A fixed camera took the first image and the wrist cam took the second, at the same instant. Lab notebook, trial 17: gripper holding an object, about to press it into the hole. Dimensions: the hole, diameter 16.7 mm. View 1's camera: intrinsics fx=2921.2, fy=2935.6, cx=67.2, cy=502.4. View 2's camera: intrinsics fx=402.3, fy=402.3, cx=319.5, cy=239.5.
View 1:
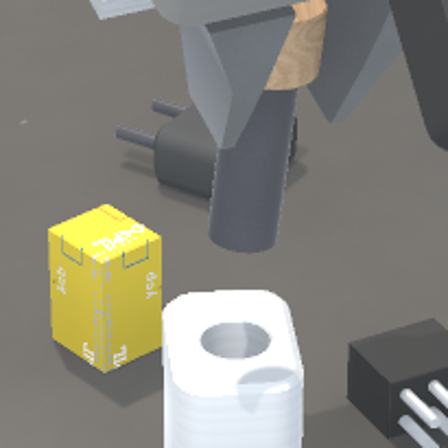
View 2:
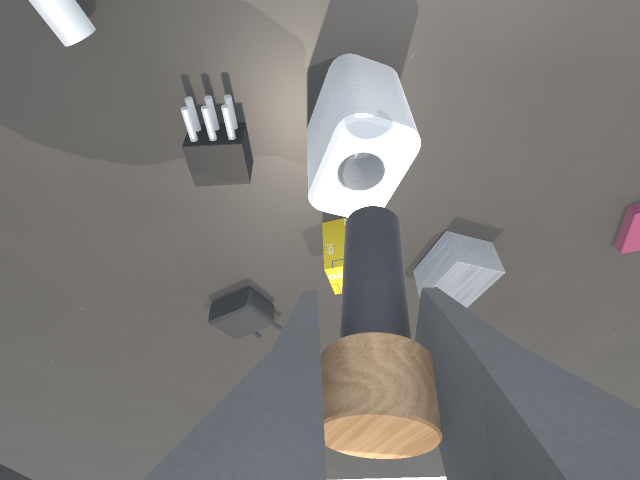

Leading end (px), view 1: (242, 234)
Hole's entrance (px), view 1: (235, 338)
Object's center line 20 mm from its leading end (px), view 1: (252, 157)
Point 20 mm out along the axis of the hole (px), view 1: (235, 265)
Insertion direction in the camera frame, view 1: [0.03, 0.81, 0.59]
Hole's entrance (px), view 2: (361, 173)
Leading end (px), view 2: (372, 226)
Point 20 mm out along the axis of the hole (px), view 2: (367, 212)
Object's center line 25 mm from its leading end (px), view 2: (374, 294)
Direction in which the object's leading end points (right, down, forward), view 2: [0.08, -0.71, 0.70]
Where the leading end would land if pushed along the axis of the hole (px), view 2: (362, 165)
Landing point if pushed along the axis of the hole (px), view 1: (241, 345)
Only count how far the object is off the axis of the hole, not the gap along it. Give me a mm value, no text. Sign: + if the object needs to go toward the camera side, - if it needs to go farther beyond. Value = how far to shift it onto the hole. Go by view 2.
-3.4
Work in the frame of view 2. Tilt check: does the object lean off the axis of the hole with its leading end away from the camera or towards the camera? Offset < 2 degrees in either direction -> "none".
Away
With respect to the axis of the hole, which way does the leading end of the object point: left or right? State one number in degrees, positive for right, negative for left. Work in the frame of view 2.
5
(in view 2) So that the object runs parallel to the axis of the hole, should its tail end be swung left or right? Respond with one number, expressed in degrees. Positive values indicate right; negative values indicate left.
5
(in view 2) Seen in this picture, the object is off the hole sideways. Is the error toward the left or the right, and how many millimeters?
Toward the right, 0.8 mm
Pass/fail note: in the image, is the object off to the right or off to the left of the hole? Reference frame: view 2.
Off to the right
